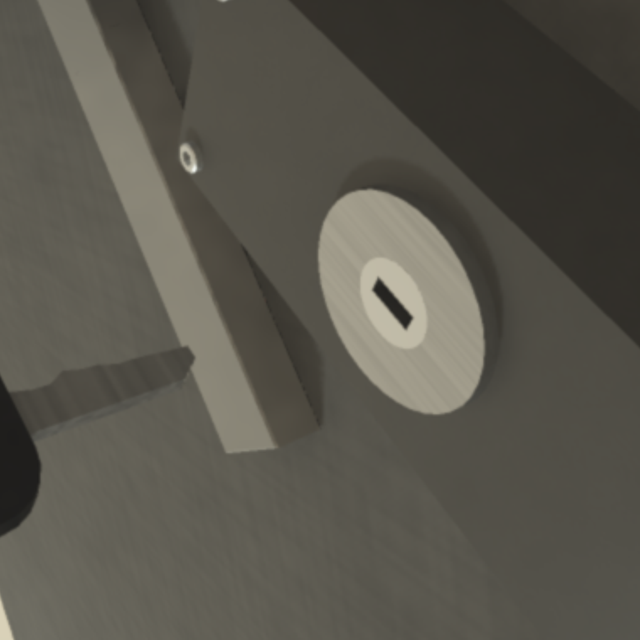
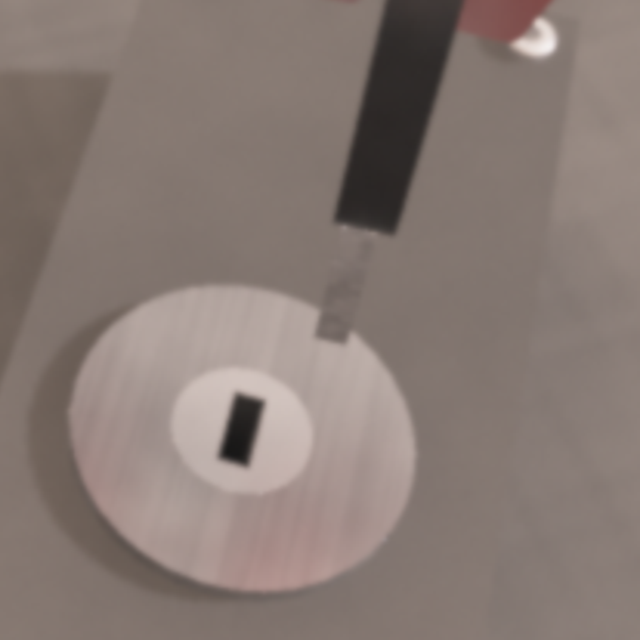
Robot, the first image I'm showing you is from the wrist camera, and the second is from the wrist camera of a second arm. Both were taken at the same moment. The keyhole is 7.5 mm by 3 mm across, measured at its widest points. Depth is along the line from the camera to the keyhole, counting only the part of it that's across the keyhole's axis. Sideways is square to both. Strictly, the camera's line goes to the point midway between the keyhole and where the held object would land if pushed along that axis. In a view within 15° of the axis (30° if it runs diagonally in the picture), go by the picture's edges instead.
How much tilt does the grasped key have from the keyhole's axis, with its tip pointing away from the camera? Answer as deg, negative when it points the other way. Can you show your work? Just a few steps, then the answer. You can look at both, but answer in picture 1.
If it were straight, the grasped key would be seen about 68° from end-on
It's seen about 64° from end-on
Its back end leans 68 - 64 = 4° nearer to the camera, so its tip points further from the camera
Final answer: 4
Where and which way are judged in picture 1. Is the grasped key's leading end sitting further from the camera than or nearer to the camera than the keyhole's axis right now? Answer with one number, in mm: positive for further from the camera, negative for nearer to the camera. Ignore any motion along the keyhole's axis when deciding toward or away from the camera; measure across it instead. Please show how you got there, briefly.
Picture 1: tip at (189, 356), keyhole at (392, 303)
Picture 2: tip at (332, 330), keyhole at (241, 429)
Let g be the gap along the axis, d the offset away from picture 1's camera, and s the offset downward in picture 1
s ≈ -3.6 mm
In picture 1 it looks 25.6 mm out along the axis: 0.83 g + 0.56 d + 0.01 s = 25.6
In picture 2 it looks 3.5 mm across the axis (right is positive): 0.94 d + 0.35 s = 3.5
Solving: g = 27.5 mm, d = 5.1 mm
Final answer: 5.1
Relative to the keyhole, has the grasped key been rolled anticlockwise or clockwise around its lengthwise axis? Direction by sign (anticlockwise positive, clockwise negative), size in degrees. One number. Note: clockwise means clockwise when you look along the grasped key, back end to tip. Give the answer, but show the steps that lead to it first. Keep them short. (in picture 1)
Across its tip, its midline runs from (185, 350) to (193, 362)
Matched to the keyhole, that would run from (185, 350) to (193, 362)
So it's rolled about 0°
Final answer: 0
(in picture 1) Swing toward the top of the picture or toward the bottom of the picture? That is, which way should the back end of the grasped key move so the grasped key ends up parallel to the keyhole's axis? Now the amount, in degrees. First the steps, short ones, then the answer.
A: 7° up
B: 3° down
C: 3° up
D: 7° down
Tip at (189, 356)
20 mm back along its center line: (50, 404)
If it were straight, that would be at (50, 413)
The difference has a component of 7.4 px toward the top of the picture
At about 8.14 px/mm, that's 7.4 / 8.14 = 0.9 mm
Its back end leans asin(0.9 / 20) = 3° that way, so its tip points toward the bottom of the picture
Final answer: B
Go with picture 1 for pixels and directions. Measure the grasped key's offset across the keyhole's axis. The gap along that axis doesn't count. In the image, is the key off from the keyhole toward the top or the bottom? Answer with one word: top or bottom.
top
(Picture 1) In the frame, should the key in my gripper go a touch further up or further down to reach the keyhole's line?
down
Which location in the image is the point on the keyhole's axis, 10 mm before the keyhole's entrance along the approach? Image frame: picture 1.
(330, 329)
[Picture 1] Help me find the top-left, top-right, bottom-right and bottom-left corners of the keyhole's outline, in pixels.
(378, 276), (413, 317), (406, 330), (371, 289)
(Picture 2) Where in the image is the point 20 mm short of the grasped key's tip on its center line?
(377, 160)
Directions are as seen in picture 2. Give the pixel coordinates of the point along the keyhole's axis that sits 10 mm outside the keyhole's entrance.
(263, 375)
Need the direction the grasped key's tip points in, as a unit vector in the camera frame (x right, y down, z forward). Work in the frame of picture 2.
[0.08, 0.55, 0.83]
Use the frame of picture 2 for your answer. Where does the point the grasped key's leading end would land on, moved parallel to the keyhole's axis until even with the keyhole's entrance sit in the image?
(260, 489)
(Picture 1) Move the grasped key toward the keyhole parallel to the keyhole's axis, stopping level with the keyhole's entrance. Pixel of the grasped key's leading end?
(361, 287)
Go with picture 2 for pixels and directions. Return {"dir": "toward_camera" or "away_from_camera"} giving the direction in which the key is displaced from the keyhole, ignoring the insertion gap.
{"dir": "toward_camera"}
